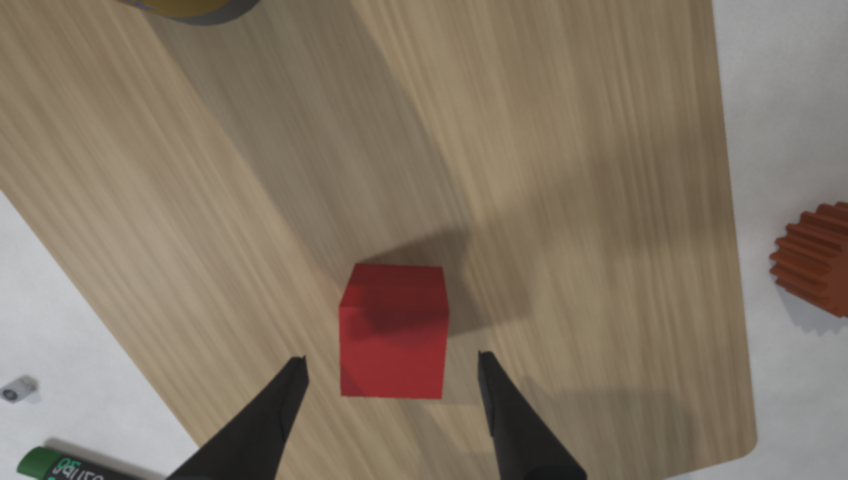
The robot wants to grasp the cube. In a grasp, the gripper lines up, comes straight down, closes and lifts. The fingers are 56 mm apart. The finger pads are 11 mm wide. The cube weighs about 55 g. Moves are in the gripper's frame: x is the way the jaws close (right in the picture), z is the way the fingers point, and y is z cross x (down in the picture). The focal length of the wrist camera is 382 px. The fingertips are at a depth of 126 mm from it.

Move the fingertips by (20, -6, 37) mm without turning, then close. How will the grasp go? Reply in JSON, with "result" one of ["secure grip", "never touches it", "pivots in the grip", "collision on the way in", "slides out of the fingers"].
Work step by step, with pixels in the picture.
Open fingertips: (378, 297) and (513, 294)
Their height above the table: 17 mm
Way in: a finger hits the cube at (370, 314).
Answer: {"result": "collision on the way in"}
